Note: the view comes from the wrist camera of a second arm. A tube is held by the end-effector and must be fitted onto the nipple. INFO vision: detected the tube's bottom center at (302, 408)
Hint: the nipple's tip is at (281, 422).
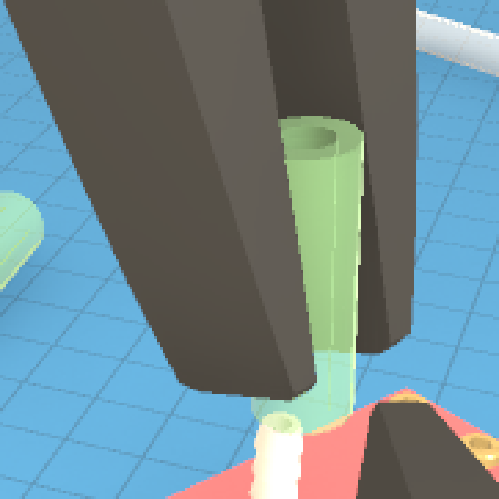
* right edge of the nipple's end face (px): (300, 424)
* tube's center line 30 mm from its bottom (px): (306, 163)
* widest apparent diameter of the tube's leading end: 101 px
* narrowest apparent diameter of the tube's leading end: 54 px
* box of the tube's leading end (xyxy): [252, 382, 353, 436]
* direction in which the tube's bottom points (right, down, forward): [0.09, 0.82, 0.56]
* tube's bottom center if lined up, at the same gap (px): (283, 401)
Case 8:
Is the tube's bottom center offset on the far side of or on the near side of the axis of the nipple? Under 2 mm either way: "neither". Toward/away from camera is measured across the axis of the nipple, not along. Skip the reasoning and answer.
neither
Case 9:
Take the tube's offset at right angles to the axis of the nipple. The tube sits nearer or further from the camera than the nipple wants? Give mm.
Nearer, 1.2 mm.
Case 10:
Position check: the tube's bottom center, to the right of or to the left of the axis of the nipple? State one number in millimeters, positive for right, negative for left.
2.2
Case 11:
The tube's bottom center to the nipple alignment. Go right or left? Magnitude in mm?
left, 2.2 mm
